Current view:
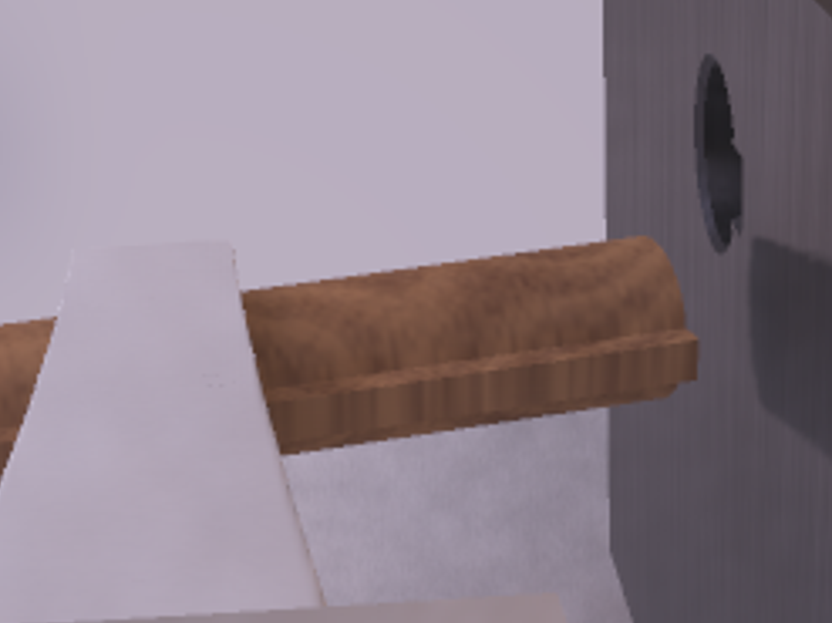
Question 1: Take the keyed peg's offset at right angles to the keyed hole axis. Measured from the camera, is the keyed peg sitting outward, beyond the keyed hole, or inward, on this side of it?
Inward
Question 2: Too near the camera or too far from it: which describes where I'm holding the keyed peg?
Too near the camera.
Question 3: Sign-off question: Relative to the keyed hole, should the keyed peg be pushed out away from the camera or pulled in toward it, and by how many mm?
Out away from the camera, 3.7 mm
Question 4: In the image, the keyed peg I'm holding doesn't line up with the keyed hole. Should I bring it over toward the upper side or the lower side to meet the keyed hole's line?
upper
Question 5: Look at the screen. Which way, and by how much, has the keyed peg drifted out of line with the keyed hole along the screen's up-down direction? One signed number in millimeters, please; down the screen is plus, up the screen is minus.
+12.5 mm
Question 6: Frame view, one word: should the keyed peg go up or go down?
up
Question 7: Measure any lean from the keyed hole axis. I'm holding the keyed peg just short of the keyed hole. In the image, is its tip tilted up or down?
Up
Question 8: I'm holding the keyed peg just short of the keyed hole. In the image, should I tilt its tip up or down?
Down
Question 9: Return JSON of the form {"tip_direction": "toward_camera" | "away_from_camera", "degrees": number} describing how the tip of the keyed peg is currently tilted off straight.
{"tip_direction": "away_from_camera", "degrees": 13.8}
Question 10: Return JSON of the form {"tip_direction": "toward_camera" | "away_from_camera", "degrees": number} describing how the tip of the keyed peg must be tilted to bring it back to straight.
{"tip_direction": "toward_camera", "degrees": 13.8}
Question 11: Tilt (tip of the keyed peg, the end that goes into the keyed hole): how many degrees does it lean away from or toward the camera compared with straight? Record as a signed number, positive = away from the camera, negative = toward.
13.8°
